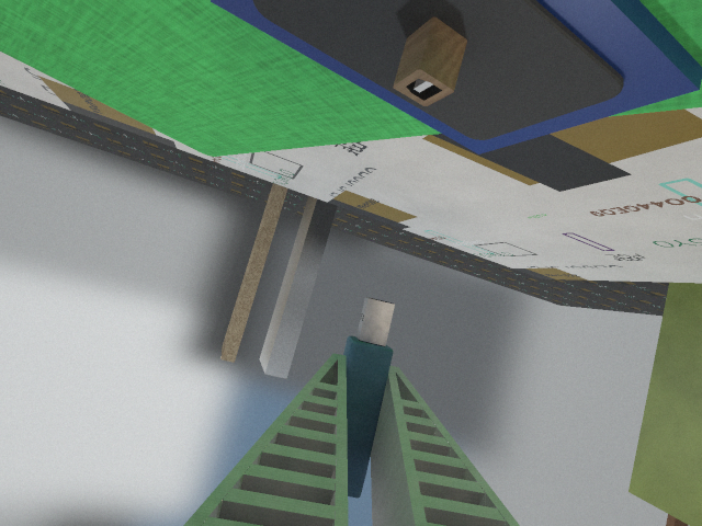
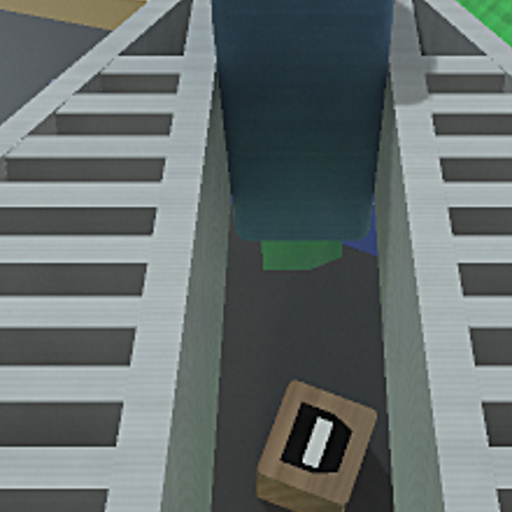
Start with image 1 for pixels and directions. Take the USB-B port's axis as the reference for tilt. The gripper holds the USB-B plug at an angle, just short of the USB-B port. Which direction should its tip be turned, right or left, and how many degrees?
Right, 3 degrees
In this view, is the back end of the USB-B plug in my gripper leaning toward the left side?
No
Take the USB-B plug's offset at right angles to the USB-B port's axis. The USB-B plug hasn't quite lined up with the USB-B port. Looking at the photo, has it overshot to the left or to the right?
It has overshot to the right.
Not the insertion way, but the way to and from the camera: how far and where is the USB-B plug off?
6 mm too far from the camera
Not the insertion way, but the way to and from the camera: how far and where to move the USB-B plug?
6 mm closer to the camera
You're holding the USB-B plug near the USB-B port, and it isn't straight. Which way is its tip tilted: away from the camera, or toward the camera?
toward
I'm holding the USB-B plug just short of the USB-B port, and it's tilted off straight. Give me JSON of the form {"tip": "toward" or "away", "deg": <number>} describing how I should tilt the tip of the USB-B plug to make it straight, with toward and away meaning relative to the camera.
{"tip": "away", "deg": 2}
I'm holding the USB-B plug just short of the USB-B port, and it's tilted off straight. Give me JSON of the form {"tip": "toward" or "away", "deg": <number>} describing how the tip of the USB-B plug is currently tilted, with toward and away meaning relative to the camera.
{"tip": "toward", "deg": 2}
